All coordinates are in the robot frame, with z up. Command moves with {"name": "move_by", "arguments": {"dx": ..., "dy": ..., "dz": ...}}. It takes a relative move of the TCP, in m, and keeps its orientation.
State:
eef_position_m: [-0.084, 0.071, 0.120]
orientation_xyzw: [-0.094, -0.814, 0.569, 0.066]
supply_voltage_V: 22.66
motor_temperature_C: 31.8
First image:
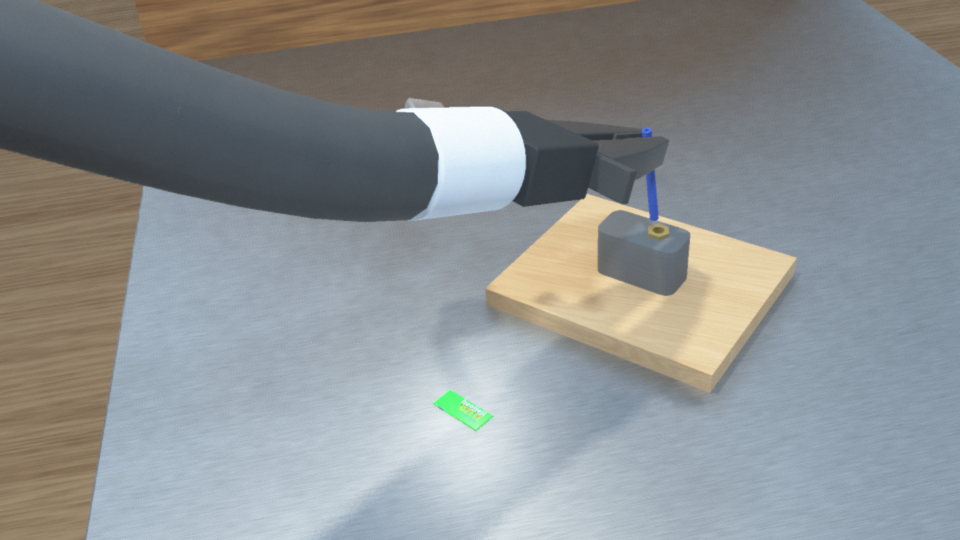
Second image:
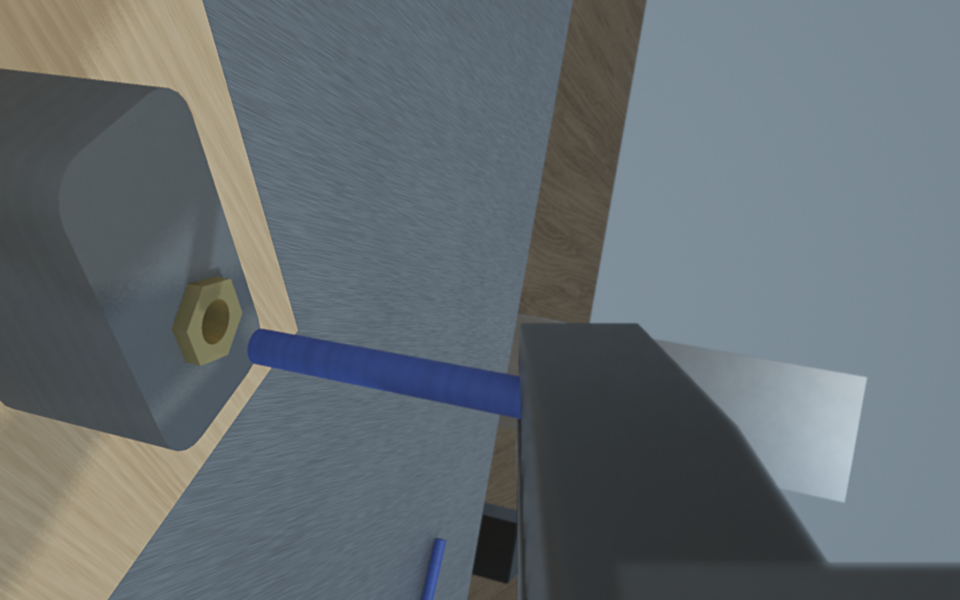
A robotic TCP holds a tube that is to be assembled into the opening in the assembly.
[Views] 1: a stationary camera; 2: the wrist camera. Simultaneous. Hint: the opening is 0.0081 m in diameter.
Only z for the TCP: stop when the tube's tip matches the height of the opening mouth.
{"name": "move_by", "arguments": {"dx": 0.000, "dy": 0.000, "dz": -0.012}}
